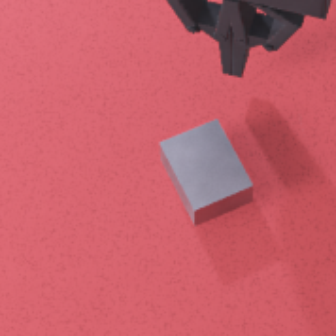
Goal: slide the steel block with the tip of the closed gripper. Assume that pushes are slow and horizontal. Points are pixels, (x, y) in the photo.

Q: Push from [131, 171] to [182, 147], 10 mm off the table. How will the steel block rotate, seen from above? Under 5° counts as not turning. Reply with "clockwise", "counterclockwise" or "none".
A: clockwise
